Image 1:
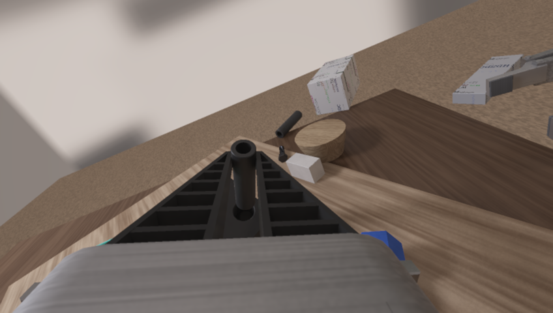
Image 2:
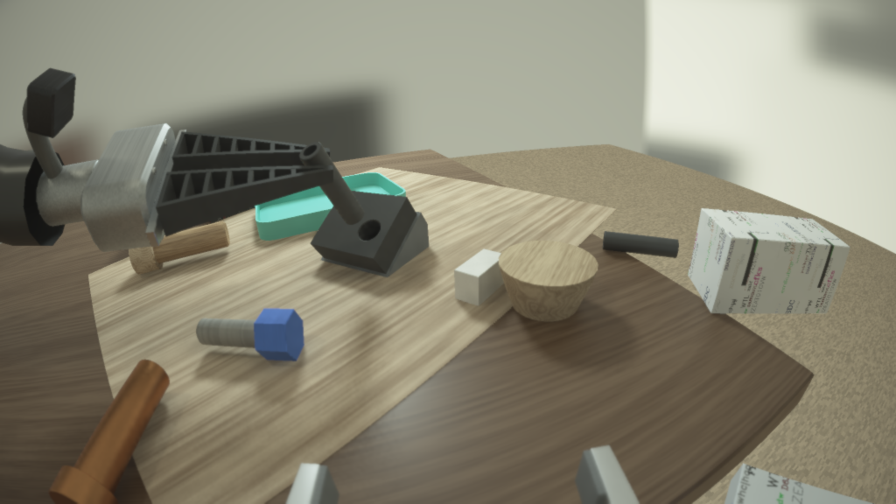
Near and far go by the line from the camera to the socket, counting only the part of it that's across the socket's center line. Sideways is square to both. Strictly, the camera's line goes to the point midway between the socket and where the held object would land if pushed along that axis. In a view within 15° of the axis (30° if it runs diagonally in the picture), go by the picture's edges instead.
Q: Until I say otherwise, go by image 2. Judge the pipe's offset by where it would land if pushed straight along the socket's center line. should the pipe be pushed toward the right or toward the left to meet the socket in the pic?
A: toward the right
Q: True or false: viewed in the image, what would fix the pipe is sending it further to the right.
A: True
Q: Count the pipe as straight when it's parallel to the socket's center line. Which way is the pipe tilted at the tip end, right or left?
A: Left
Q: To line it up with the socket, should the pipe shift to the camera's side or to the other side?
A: the other side
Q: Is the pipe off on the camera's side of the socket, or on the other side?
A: the camera's side
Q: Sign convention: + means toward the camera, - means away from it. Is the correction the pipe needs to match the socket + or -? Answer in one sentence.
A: The correction is -.
